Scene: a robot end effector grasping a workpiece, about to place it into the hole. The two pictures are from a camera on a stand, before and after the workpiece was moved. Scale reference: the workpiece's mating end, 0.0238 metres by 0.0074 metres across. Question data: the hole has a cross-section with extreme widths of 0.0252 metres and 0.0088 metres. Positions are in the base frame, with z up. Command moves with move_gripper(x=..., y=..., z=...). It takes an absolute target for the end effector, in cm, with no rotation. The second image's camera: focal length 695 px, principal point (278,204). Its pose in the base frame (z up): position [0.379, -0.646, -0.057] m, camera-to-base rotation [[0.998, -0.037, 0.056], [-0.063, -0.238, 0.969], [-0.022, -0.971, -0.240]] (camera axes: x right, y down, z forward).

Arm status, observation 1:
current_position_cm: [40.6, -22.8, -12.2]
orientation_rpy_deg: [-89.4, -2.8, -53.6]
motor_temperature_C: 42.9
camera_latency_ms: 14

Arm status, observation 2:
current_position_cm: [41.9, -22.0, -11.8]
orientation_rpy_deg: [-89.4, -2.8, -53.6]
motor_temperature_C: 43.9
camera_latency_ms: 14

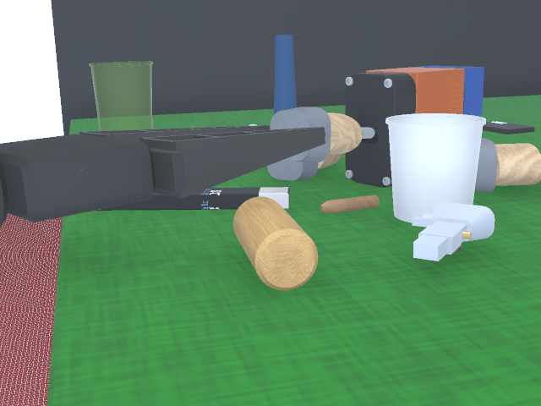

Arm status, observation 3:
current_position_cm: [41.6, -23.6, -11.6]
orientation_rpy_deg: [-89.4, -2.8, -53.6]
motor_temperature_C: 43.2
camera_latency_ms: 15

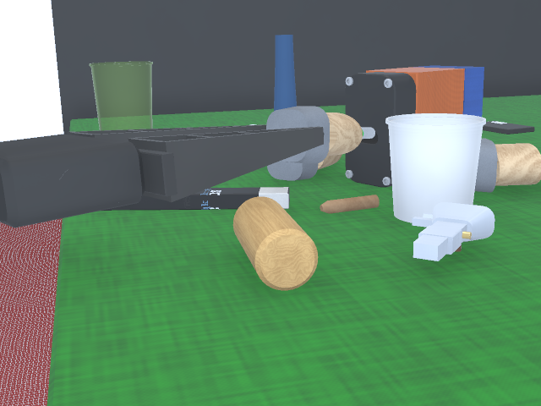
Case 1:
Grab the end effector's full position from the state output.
[41.6, -23.6, -11.6]

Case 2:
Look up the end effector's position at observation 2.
[41.9, -22.0, -11.8]
